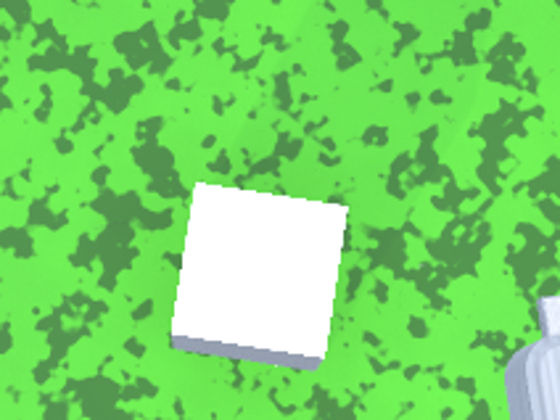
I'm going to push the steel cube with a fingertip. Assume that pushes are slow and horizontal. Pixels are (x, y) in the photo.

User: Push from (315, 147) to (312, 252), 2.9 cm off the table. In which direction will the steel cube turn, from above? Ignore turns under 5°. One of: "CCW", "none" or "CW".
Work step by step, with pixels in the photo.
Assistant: In the photo, it goes mostly down.
The center of mass is at (257, 280).
The push's line passes right of the center of mass.
Pushing down, right of the center of mass, turns it clockwise.
Answer: CW
